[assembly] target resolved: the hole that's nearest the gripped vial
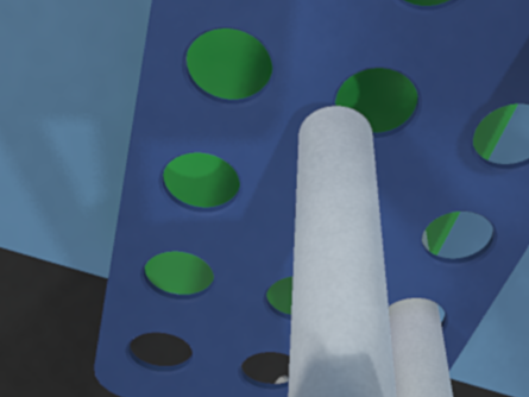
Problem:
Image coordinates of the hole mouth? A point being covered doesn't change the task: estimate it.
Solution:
(377, 105)

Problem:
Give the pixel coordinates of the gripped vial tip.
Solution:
(335, 134)

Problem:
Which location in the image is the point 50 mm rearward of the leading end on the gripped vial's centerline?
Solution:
(340, 318)

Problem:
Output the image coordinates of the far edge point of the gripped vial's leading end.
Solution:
(337, 159)

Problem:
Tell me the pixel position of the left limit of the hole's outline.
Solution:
(335, 108)

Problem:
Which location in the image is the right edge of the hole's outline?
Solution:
(418, 102)

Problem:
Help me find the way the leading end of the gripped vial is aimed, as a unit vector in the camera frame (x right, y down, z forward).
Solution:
[-0.02, -0.62, 0.78]

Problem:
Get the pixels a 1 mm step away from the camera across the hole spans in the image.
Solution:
3.7

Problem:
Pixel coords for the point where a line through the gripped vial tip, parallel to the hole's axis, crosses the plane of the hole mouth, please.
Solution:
(334, 104)

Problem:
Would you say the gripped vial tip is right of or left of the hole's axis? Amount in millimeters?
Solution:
Left, 9 mm

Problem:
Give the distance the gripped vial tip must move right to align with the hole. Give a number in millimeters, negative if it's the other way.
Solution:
9

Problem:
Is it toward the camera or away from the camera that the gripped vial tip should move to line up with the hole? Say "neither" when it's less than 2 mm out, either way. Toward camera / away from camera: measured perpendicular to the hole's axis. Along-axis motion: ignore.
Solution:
neither

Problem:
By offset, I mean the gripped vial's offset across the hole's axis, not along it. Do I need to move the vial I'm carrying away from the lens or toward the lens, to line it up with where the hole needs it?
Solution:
I need to move it away from the lens.

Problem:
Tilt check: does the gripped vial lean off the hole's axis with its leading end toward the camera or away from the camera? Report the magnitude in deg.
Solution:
0°

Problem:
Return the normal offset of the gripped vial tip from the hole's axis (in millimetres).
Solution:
10 mm
